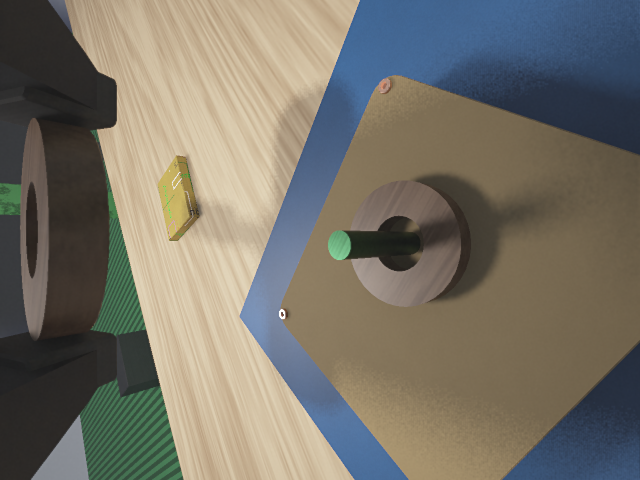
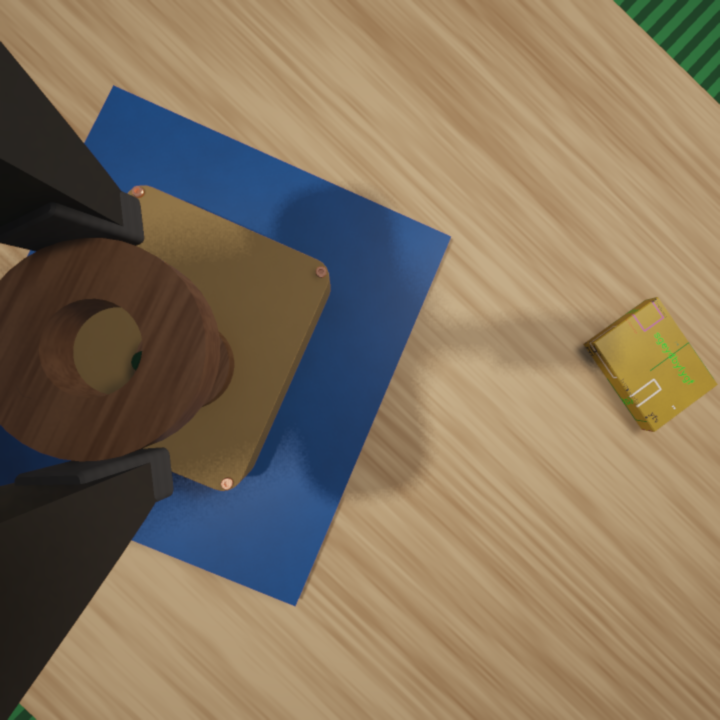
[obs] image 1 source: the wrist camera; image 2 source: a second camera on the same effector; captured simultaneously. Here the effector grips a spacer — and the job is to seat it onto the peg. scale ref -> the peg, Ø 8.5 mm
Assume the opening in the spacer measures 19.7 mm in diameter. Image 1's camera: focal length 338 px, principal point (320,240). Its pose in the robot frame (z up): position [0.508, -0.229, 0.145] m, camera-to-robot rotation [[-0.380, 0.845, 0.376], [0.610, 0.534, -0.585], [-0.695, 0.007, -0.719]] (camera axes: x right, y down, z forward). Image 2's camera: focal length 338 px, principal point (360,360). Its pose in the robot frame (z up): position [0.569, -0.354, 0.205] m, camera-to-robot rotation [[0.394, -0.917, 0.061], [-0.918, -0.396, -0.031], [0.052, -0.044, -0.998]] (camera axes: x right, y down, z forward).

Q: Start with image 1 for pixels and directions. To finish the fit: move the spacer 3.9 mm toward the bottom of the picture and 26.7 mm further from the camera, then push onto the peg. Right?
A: Not yet. That move goes the wrong way. Shift the spacer 3.9 mm toward the bottom of the picture and 26.7 mm nearer to the camera. Then push it straight on.
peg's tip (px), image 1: (339,245)
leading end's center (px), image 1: (81,230)
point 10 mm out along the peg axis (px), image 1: (314,245)
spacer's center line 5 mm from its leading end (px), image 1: (52,230)
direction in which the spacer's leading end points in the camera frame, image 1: [0.70, -0.01, 0.72]
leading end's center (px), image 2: (119,350)
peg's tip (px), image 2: (142,361)
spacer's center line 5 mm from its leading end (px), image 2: (103,349)
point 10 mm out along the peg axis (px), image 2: (125,360)
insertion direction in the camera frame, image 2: [-0.05, 0.04, 1.00]
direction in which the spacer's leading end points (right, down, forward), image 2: [-0.05, 0.04, 1.00]
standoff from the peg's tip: 56.0 mm
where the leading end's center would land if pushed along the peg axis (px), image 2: (214,361)
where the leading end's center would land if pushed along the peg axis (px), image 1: (279,232)
